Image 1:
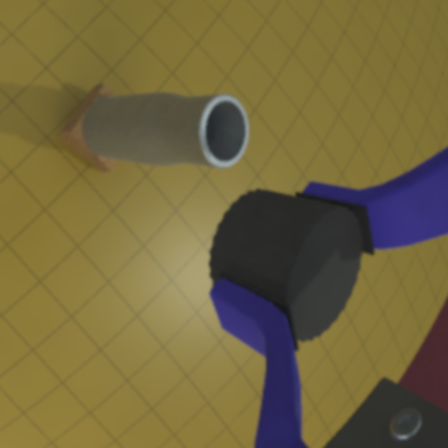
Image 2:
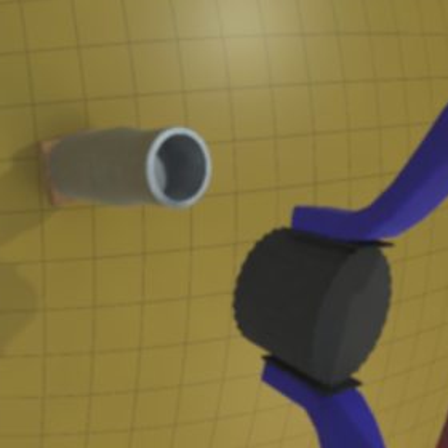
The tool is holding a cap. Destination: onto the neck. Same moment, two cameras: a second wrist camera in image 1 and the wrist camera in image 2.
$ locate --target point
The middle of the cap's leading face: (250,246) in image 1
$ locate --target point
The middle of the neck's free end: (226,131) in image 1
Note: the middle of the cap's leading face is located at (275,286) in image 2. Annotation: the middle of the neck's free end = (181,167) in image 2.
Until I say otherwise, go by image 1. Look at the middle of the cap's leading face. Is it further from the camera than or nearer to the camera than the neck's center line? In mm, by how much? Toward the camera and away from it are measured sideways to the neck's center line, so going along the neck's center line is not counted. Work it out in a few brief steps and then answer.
Image 1: leading end at (250,246), neck at (226,131)
Image 2: leading end at (275,286), neck at (181,167)
Let g be the gap along the axis, d the offset away from image 1's camera, and s the offset downward in image 1
s ≈ 29.7 mm
In image 1 it looks 9.3 mm out along the axis: 0.69 g + 0.72 d - 0.1 s = 9.3
In image 2 it looks 28.2 mm across the axis (down is positive): -0.69 d + 0.72 s = 28.2
Solving: g = 28.1 mm, d = -9.9 mm
=> nearer, 9.9 mm

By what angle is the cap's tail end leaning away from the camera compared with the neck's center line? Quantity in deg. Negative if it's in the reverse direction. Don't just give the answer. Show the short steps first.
If it were straight, the cap would be seen about 49° from end-on
It's seen about 47° from end-on
Its tail end leans 49 - 47 = 2° nearer to the camera, so its leading end points further from the camera
=> -2

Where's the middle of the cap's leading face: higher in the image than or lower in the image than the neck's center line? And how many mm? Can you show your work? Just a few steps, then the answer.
Leading end at (250,246), neck at (226,131)
Gap along the axis ≈ 28.0 mm
Pushed straight on, it lands at (187,225)
Its miss has a component of 100.0 px toward the bottom of the picture
Scale that way ≈ 3.36 px/mm
Offset = 100.0 / 3.36 = 29.8 mm
=> lower, 29.8 mm

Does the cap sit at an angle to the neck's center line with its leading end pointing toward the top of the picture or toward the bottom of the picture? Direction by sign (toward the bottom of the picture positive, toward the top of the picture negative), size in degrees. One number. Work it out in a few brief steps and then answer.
Leading end at (250,246)
20 mm back along its center line: (304,267)
If it were straight, that would be at (306,265)
The difference has a component of 2.3 px toward the bottom of the picture
At about 4.63 px/mm, that's 2.3 / 4.63 = 0.5 mm
Its tail end leans asin(0.5 / 20) = 1° that way, so its leading end points toward the top of the picture
=> -1
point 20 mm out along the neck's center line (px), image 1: (271,132)
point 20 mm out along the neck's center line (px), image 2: (224,167)
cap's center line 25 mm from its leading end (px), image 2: (347,314)
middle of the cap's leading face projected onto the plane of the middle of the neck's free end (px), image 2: (212,266)
